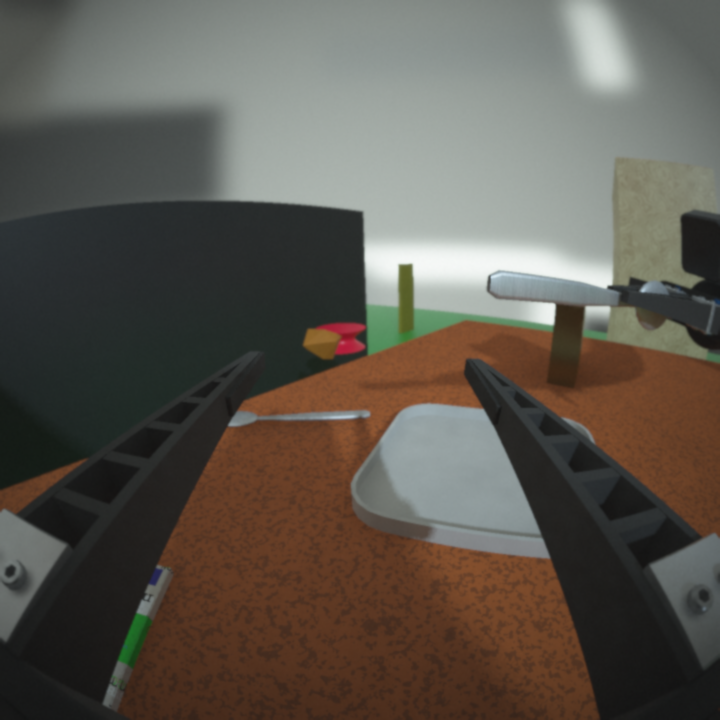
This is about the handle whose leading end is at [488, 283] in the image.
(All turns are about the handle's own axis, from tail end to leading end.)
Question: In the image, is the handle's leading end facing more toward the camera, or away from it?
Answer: Toward
